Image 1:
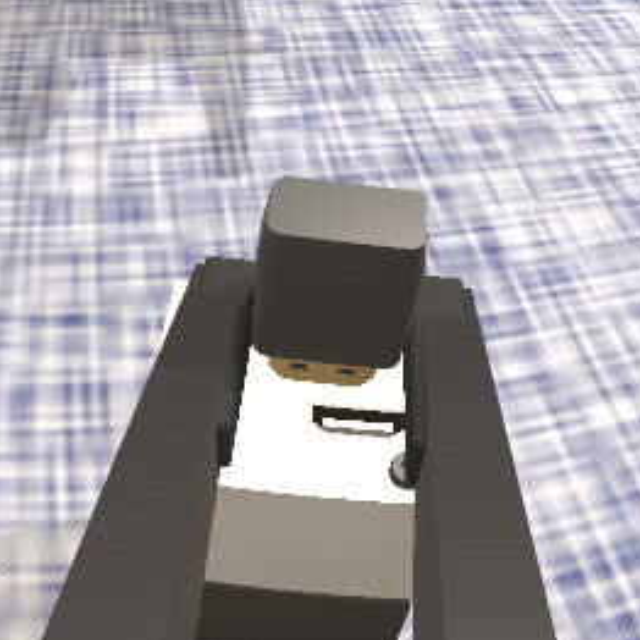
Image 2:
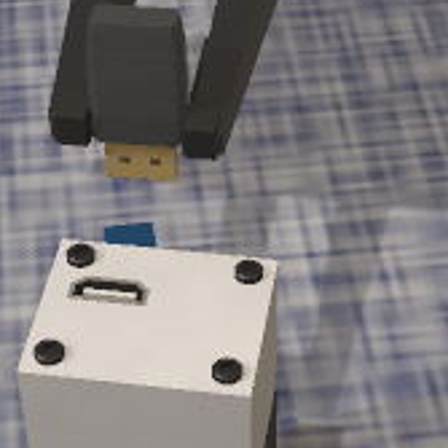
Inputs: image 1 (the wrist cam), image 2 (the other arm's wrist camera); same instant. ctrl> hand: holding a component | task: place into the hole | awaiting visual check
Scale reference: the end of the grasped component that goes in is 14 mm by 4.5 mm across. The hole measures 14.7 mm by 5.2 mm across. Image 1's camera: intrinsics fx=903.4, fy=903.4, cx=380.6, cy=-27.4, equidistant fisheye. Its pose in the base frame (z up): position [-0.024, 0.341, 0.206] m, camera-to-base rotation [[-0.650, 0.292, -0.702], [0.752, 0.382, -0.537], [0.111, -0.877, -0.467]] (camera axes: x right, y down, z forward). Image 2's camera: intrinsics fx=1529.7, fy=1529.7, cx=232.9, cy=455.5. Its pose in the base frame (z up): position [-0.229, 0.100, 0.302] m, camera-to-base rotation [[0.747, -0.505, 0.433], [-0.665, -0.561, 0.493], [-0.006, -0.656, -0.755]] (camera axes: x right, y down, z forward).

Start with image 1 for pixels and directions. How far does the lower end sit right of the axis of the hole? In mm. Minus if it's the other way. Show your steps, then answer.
Lower end at [321, 370], hole at [358, 422]
Gap along the axis ≈ 24.8 mm
Pushed straight in, it lands at [311, 462]
Its miss has a component of 41.1 px left
Scale that way ≈ 6.49 px/mm
Offset = 41.1 / 6.49 = 6.3 mm
So: -6.3

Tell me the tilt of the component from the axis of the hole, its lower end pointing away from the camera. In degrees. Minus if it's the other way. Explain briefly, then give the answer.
If it were straight, the component would be seen about 37° from end-on
It's seen about 30° from end-on
Its back end leans 37 - 30 = 7° toward the camera, so its lower end points away from the camera
So: 7

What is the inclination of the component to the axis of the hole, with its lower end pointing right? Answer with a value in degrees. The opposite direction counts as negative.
-2

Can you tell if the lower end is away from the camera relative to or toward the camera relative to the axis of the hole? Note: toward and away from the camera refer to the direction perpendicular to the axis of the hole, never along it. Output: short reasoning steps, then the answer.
Image 1: lower end at [321, 370], hole at [358, 422]
Image 2: lower end at [143, 173], hole at [109, 290]
Let g be the gap along the axis, d the offset away from image 1's camera, and s the offset to the right in image 1
s ≈ -6.3 mm
In image 1 it looks 6.1 mm out along the axis: 0.56 g + 0.83 d + 0.03 s = 6.1
In image 2 it looks 22.6 mm out along the axis: 0.74 g - 0.64 d + 0.22 s = 22.6
Solving: g = 24.6 mm, d = -9.0 mm
So: toward
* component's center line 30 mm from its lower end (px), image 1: [344, 234]
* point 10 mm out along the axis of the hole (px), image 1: [364, 387]
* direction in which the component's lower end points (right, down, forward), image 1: [-0.13, 0.81, 0.57]
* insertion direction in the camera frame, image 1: [-0.11, 0.88, 0.47]
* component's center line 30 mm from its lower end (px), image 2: [135, 34]
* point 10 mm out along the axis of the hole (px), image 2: [106, 254]
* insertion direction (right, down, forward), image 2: [0.01, 0.66, 0.75]
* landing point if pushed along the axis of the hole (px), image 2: [149, 266]

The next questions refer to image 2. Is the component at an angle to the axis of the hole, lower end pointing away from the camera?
no

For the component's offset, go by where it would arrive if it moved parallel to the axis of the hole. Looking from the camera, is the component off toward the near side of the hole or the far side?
Far side

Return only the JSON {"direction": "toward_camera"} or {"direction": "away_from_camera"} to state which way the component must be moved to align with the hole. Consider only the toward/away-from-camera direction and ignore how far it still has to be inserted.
{"direction": "toward_camera"}
